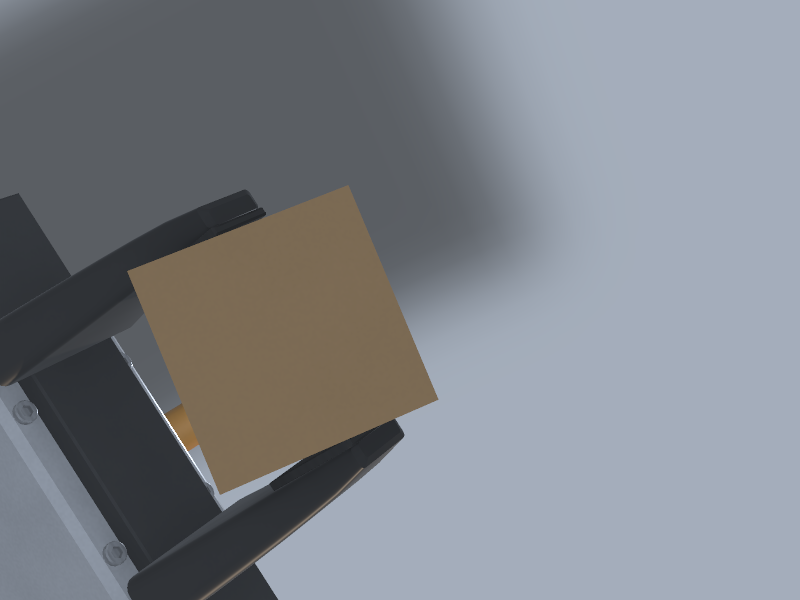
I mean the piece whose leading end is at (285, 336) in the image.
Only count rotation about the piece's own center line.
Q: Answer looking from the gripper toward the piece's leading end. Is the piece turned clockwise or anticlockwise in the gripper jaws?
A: Anticlockwise
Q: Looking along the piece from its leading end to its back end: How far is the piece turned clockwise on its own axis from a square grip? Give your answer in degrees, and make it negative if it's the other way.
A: +10
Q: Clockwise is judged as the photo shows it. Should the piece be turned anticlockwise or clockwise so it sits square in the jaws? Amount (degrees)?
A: 10° anticlockwise
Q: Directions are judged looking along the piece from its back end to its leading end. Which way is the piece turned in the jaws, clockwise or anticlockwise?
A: Anticlockwise
